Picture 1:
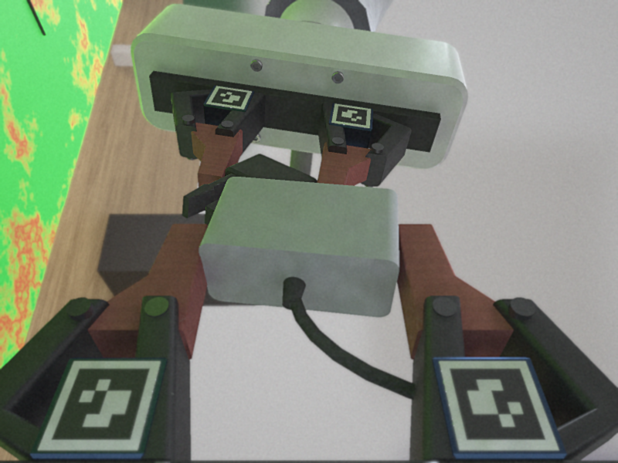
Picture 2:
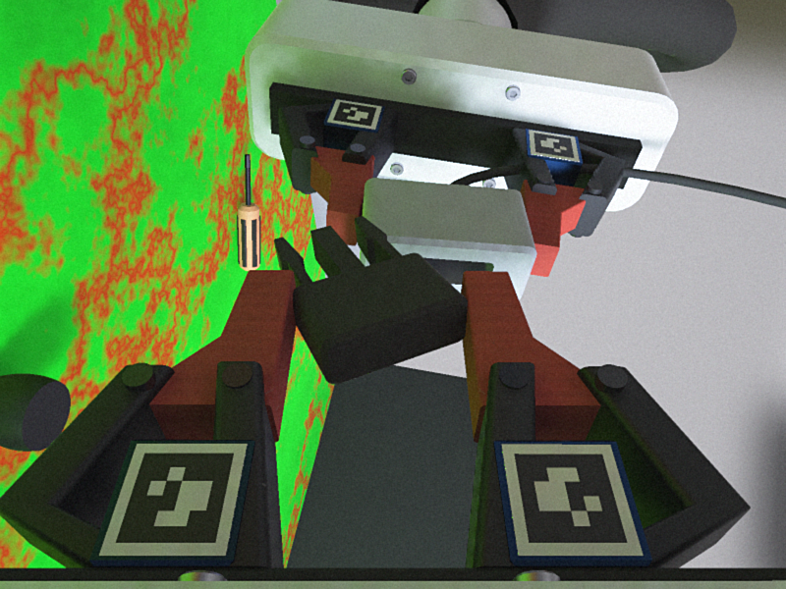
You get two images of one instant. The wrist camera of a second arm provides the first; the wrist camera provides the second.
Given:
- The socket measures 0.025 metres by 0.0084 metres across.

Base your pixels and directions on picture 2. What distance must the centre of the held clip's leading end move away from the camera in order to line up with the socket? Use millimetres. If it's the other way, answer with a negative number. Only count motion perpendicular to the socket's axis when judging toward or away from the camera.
14.1
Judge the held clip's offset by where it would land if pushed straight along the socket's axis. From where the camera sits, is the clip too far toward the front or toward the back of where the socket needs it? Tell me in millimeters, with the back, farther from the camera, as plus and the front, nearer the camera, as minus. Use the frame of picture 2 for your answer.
-14.1 mm
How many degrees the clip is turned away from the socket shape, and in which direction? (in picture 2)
8° counterclockwise
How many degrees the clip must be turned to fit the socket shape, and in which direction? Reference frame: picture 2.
8° clockwise
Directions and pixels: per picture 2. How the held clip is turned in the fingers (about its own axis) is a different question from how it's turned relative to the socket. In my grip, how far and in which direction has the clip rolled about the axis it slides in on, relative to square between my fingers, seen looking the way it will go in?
5° counterclockwise
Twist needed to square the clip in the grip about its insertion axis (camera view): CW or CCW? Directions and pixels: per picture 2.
CW
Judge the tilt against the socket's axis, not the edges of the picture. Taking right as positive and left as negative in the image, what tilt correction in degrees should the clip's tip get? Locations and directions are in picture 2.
24°
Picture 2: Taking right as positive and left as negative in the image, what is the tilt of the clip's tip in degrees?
-24°
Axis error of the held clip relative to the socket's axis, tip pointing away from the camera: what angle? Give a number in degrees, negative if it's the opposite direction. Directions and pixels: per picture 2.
14
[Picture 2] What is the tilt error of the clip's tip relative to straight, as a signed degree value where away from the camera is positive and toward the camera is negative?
+14°
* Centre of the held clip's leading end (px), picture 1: (209, 220)
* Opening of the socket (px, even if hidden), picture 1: (308, 211)
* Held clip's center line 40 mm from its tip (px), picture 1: (281, 179)
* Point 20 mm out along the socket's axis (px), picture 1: (317, 167)
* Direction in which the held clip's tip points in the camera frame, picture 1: [-0.49, 0.39, -0.78]
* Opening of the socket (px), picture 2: (443, 271)
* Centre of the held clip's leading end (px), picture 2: (322, 241)
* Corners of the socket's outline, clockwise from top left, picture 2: (396, 255), (495, 263), (488, 286), (392, 279)
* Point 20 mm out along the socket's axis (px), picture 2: (448, 330)
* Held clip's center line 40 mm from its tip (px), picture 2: (392, 332)
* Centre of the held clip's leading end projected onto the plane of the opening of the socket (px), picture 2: (323, 227)
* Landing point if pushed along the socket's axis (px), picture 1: (204, 232)
